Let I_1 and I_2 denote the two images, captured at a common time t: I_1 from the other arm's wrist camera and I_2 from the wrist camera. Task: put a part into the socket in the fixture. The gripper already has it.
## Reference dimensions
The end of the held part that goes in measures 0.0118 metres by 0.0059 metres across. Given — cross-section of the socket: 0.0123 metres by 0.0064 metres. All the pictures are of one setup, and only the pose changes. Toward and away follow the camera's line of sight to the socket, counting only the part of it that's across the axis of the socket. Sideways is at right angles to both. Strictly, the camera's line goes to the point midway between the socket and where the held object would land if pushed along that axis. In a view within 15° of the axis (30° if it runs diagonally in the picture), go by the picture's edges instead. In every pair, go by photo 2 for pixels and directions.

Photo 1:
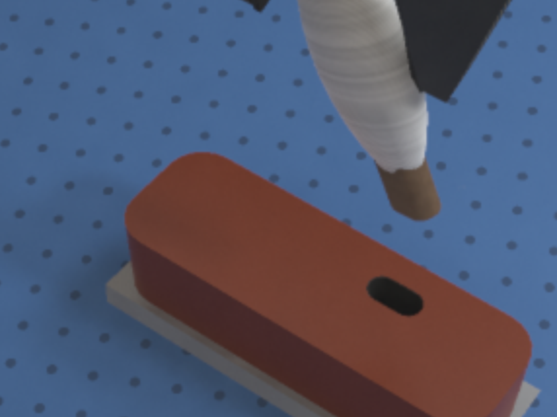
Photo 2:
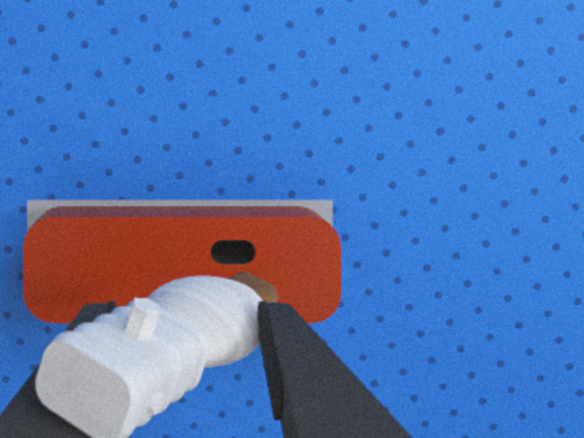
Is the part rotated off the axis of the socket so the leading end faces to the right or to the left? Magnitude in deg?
Right, 28°
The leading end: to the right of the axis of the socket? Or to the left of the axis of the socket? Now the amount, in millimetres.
Right, 2.9 mm
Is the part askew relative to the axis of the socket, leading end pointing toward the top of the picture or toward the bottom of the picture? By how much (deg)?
0°
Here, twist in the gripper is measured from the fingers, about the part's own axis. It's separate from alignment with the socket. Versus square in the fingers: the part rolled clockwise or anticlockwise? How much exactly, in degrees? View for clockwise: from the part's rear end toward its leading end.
Clockwise, 20°
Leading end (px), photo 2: (256, 288)
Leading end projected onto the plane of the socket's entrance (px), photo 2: (243, 261)

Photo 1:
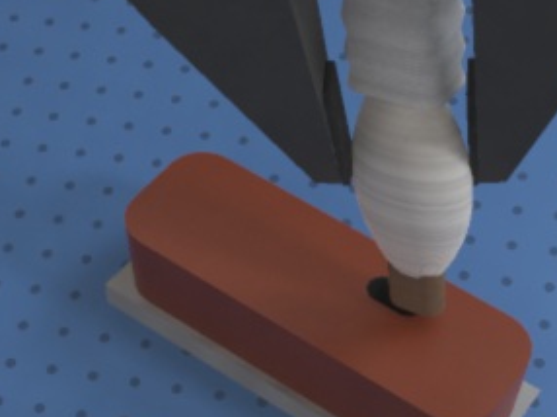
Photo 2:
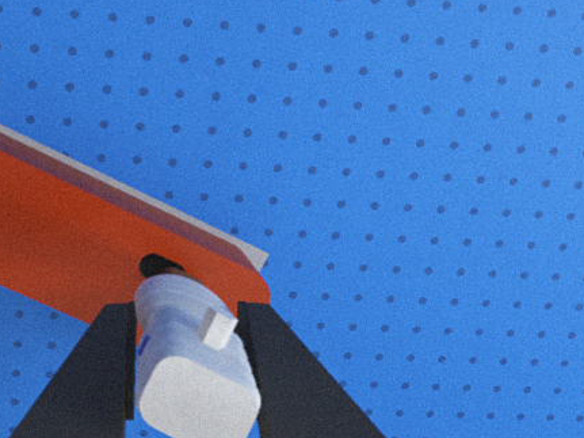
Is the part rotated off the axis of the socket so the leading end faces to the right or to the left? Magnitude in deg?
Right, 5°
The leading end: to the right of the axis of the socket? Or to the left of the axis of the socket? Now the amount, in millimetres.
Right, 3.0 mm
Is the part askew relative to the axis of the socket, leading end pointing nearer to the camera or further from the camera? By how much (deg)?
Further, 12°
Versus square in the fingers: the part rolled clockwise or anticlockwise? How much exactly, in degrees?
Clockwise, 26°
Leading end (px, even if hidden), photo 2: (182, 283)
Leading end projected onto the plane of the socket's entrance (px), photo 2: (180, 280)
